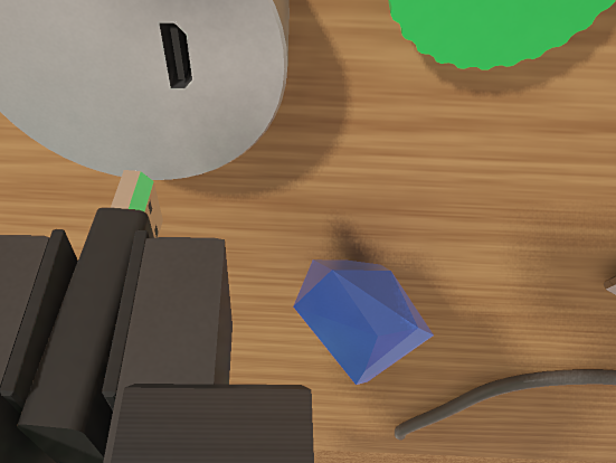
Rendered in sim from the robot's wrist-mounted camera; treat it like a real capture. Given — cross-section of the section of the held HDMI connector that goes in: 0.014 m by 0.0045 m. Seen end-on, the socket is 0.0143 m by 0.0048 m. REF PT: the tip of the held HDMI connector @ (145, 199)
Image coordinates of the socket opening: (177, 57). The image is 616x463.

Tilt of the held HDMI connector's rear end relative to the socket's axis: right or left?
left

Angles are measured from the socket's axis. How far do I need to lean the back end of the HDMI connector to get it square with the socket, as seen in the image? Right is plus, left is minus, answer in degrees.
2.8°

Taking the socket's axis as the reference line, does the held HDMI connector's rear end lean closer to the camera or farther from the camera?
farther

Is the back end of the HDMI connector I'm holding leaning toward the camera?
No.

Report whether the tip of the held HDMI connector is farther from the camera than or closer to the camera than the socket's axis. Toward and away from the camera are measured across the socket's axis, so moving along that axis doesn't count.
farther

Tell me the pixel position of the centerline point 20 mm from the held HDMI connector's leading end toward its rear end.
(114, 299)

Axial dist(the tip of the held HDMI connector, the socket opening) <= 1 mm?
no

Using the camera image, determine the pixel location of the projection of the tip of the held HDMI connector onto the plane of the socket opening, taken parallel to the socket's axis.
(173, 84)

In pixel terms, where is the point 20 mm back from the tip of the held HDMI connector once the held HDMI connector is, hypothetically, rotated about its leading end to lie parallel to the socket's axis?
(121, 298)
